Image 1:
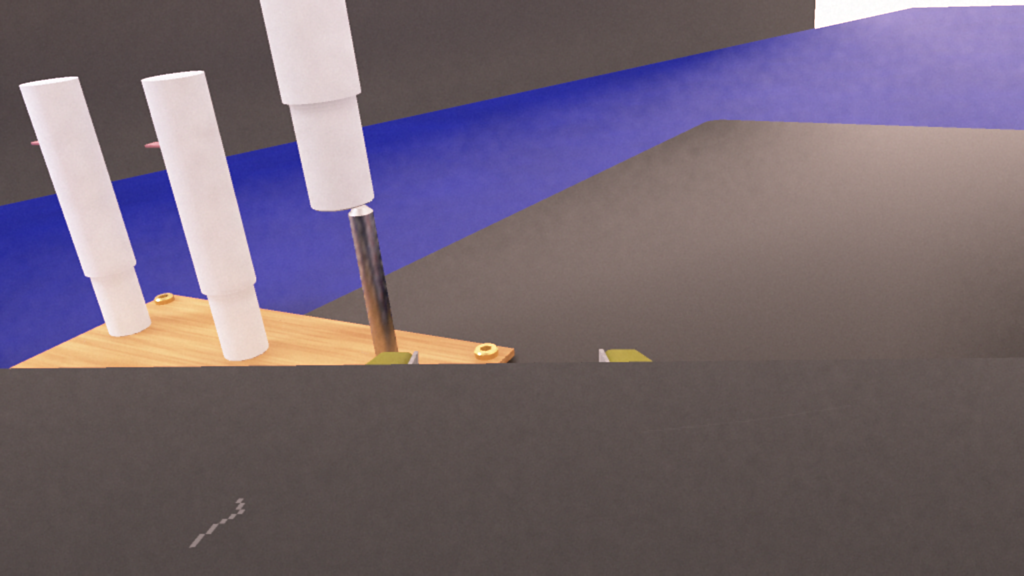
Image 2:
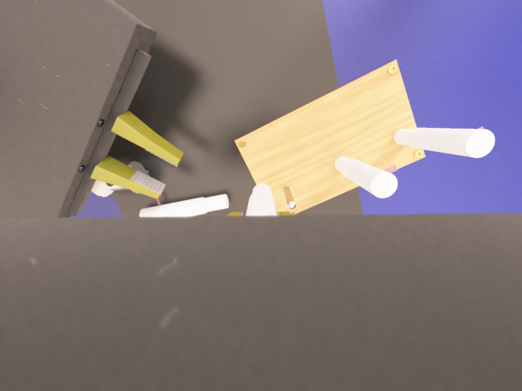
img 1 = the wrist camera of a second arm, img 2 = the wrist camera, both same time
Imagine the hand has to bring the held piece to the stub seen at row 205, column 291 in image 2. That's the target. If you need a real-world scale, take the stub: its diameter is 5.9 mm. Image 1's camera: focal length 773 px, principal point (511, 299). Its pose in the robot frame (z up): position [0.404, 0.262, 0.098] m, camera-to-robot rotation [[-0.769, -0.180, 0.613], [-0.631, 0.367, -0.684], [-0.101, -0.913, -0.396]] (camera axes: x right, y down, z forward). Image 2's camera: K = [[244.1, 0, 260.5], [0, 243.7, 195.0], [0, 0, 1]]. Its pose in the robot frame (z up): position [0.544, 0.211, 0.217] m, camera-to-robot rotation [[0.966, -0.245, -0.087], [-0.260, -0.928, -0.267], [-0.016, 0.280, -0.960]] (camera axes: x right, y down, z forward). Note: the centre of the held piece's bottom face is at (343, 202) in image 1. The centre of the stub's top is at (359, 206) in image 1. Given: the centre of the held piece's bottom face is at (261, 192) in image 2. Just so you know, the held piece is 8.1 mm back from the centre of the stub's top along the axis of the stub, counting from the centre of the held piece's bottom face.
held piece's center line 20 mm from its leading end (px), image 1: (323, 103)
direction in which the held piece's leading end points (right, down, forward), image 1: [0.10, 0.91, 0.40]
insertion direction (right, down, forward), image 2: [0.02, -0.28, 0.96]
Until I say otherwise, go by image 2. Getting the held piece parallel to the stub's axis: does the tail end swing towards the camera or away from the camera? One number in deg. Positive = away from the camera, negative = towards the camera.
0
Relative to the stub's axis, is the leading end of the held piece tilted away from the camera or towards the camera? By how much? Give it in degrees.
0°
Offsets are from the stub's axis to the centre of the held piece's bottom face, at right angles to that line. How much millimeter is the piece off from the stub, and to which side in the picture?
19 mm to the left
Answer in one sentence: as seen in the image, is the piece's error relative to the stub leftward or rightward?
Its error is leftward.
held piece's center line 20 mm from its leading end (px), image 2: (261, 201)
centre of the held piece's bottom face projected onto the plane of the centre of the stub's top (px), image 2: (262, 189)
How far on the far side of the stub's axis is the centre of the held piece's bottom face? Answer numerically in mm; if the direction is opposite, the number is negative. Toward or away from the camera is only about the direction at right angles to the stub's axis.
-16
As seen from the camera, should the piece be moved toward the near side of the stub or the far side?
far
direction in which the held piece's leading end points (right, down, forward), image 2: [0.01, -0.28, 0.96]
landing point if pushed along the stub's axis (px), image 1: (350, 239)
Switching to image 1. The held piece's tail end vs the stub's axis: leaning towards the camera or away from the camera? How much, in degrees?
0°
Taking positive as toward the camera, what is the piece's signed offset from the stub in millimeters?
+25 mm
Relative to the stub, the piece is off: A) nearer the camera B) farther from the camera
A
